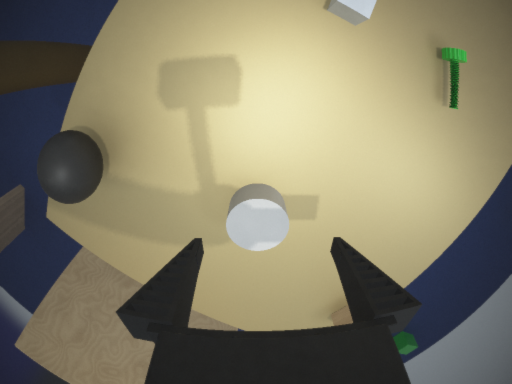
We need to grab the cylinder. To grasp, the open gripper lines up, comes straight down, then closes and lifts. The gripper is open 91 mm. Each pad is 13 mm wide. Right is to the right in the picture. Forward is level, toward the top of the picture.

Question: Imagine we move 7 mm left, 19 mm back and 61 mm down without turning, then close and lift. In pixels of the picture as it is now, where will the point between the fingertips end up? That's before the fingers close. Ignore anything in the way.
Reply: (257, 221)

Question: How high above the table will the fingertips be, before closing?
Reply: 21 mm

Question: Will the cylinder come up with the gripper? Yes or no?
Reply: Yes
